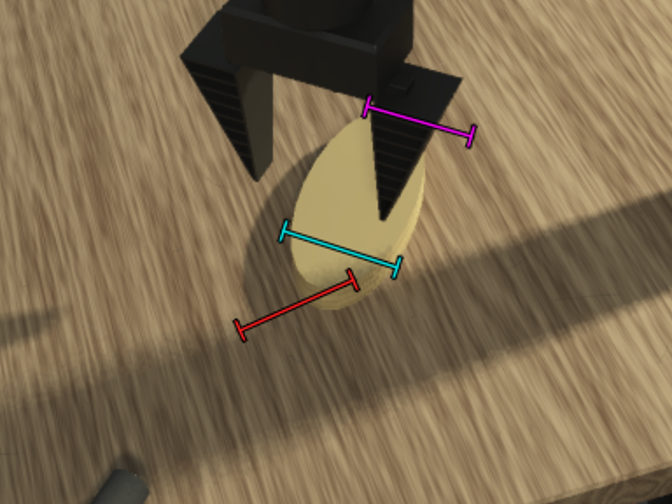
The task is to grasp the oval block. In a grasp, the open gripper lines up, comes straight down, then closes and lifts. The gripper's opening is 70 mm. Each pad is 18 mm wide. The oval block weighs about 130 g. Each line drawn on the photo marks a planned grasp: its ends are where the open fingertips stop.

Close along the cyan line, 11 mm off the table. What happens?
It's held firmly, and lifts cleanly.
